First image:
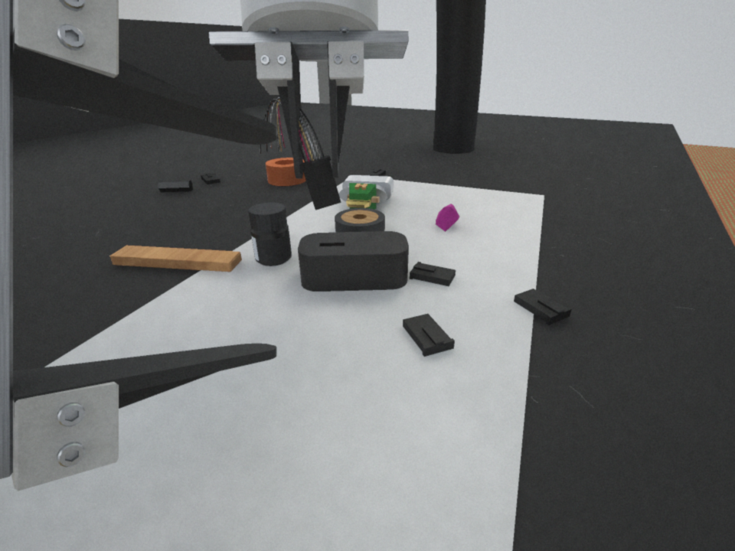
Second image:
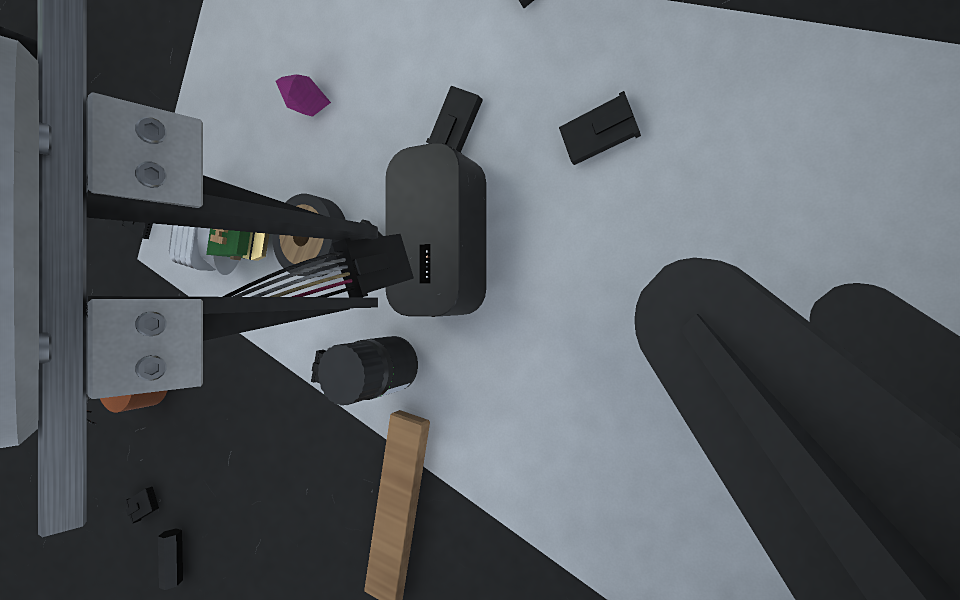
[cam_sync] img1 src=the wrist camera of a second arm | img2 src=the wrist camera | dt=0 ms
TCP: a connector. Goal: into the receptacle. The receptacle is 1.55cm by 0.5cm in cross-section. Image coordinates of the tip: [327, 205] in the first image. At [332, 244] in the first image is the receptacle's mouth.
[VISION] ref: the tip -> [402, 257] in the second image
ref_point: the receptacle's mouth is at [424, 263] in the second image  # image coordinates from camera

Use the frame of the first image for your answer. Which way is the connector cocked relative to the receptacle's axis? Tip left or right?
right
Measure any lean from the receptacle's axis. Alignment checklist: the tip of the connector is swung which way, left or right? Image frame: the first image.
right
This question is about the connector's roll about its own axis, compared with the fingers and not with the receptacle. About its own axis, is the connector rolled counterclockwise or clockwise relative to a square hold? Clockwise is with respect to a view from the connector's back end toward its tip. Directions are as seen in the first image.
counterclockwise
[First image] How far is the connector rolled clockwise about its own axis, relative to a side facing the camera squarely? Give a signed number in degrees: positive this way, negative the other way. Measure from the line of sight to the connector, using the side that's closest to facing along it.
-3
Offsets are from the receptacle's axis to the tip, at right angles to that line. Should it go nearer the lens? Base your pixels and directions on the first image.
No
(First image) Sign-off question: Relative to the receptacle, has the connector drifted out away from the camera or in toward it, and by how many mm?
In toward the camera, 9.4 mm
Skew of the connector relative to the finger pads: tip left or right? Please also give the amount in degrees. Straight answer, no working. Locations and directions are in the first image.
right, 12 degrees
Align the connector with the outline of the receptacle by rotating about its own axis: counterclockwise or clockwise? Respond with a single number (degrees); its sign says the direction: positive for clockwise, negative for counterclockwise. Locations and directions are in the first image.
12
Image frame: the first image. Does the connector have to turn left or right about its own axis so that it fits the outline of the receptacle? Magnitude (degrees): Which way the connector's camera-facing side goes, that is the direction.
left, 12 degrees
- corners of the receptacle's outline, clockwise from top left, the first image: [319, 243], [344, 242], [344, 245], [319, 246]
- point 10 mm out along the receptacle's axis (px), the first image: [331, 229]
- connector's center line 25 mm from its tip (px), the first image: [315, 161]
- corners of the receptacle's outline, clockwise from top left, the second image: [419, 244], [430, 243], [430, 283], [419, 283]
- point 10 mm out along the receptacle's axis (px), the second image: [410, 261]
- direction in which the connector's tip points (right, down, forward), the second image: [0.42, -0.22, 0.88]
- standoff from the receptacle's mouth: 28.5 mm
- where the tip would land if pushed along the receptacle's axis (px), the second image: [445, 264]
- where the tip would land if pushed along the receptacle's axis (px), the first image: [330, 251]
